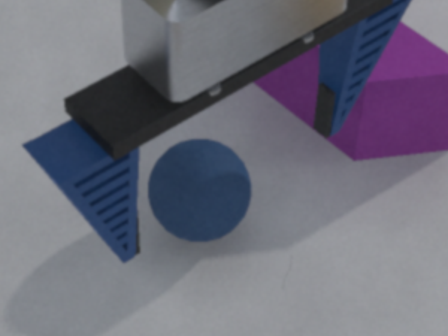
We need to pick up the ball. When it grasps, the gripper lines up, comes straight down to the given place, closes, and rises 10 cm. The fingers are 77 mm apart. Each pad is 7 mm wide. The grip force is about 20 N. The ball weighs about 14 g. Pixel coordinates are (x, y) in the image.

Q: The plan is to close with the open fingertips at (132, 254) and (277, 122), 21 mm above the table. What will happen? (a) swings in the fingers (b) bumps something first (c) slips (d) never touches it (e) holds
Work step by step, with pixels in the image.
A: Way in: clear.
The fingers overlap it by 15 mm from their tips.
Width at the pads: 34 mm
Once gripped, the pads press on it about 10° from head-on.
Weight: about 14 g
Center of mass: (199, 190), 3 mm horizontally from the middle of where it's gripped
The pads can hold that.
Answer: e
